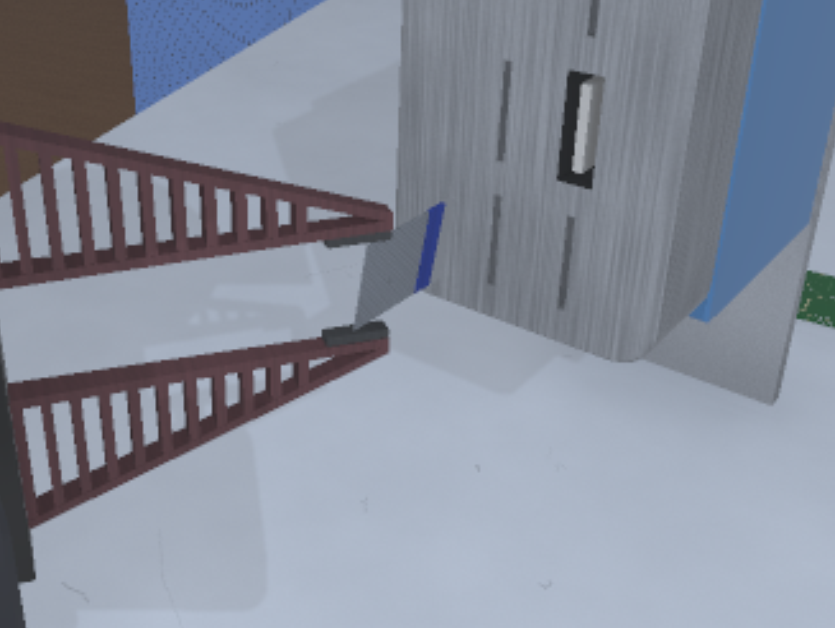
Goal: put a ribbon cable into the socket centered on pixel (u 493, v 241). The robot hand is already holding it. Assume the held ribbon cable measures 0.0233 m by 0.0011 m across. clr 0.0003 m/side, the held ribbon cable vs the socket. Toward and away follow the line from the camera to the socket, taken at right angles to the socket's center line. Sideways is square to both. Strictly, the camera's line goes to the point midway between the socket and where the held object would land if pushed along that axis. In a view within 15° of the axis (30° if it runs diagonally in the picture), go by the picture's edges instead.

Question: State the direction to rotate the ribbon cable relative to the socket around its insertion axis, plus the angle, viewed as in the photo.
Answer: counterclockwise, 8°
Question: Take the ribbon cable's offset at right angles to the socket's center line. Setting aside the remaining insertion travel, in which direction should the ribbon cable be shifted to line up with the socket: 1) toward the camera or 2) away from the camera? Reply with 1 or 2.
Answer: 1
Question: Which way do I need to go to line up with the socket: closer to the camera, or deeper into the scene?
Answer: Closer to the camera.
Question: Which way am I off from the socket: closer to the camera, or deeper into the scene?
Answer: Deeper into the scene.
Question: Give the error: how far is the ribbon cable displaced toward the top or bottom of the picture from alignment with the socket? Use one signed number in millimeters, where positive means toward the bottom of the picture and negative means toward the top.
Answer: -7 mm
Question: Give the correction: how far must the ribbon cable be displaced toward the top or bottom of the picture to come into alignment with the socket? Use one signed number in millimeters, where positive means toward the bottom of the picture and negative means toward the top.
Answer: +7 mm
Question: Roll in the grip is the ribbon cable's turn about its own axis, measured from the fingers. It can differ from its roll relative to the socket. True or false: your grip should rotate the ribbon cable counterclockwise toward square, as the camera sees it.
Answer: True
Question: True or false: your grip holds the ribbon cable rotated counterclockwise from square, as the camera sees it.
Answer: False
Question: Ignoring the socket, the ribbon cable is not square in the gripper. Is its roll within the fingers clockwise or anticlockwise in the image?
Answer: Clockwise
